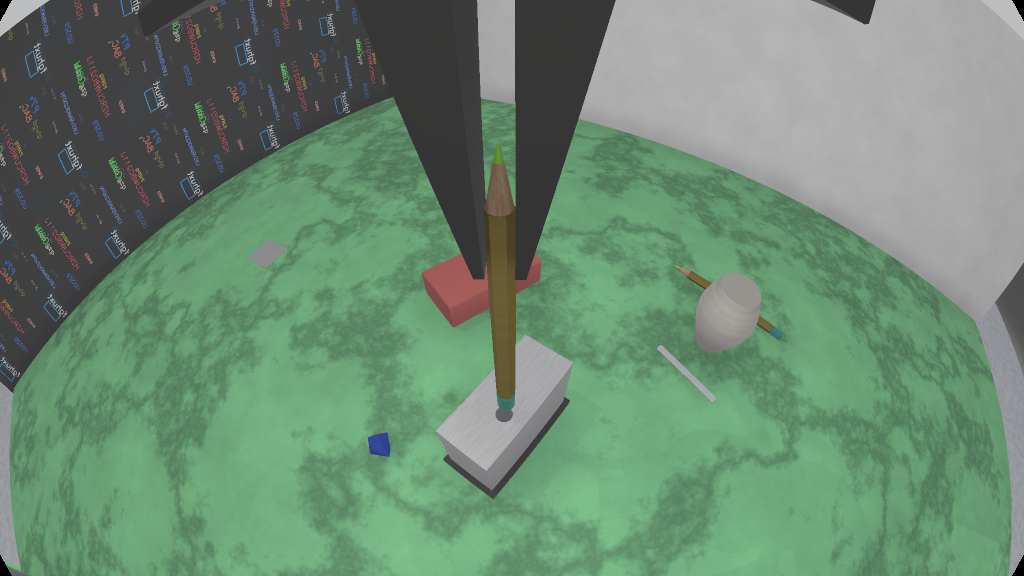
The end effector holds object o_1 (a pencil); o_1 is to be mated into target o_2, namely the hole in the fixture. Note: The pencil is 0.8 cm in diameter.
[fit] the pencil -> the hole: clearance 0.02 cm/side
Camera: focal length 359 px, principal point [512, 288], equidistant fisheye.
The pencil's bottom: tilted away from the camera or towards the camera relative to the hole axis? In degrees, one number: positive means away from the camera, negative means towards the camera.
0
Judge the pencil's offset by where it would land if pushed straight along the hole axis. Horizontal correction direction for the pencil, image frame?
left
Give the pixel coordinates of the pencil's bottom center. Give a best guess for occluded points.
[506, 403]
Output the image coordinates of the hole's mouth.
[504, 414]
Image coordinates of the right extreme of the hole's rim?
[512, 413]
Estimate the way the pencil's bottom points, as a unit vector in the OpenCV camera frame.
[0.00, 0.69, 0.73]
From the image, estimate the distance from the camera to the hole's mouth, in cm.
17.6 cm
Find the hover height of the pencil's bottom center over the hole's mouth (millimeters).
12 mm
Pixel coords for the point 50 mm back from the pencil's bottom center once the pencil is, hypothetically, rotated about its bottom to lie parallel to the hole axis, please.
[503, 340]
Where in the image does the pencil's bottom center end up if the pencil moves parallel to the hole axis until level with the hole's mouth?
[506, 414]
